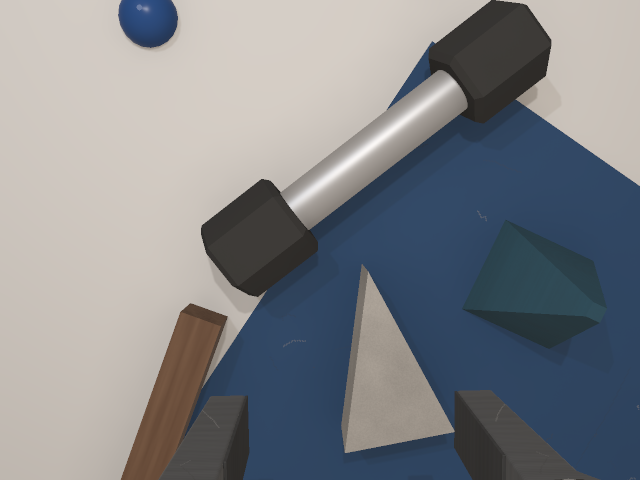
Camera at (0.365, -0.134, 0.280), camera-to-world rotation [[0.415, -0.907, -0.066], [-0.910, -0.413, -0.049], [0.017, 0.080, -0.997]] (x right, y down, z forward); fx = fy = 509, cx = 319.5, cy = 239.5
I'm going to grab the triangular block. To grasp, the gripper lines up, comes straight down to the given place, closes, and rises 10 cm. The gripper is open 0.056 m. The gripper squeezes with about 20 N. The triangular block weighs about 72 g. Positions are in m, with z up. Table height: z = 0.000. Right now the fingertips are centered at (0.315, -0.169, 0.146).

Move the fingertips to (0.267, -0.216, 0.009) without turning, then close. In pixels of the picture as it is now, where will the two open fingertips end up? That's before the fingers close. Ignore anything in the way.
(320, 424) and (422, 422)

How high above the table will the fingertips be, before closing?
0.009 m

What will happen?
A finger hits the triangular block on the way in.
